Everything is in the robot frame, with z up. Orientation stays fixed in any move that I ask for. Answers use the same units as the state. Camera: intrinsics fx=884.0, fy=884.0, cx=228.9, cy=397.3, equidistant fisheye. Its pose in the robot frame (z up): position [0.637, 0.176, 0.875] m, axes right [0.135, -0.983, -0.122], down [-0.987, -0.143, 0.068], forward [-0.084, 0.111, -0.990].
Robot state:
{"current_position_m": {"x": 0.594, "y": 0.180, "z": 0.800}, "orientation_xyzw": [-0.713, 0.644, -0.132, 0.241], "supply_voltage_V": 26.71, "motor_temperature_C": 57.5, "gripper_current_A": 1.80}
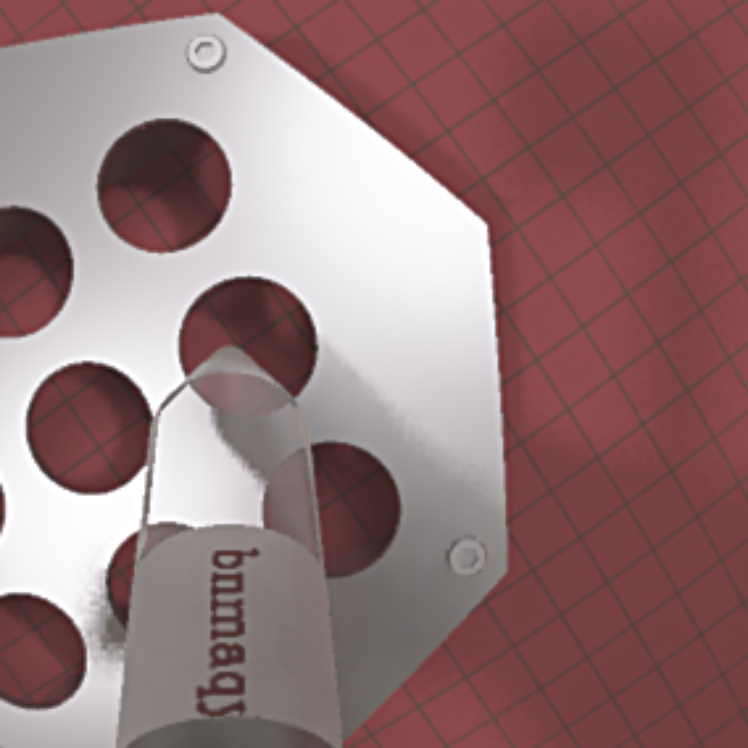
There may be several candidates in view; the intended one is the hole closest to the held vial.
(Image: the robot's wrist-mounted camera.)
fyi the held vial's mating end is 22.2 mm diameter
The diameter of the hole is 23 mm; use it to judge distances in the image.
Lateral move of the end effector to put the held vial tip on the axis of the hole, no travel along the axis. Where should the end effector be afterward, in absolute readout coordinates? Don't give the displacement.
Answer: {"x": 0.597, "y": 0.178, "z": 0.800}
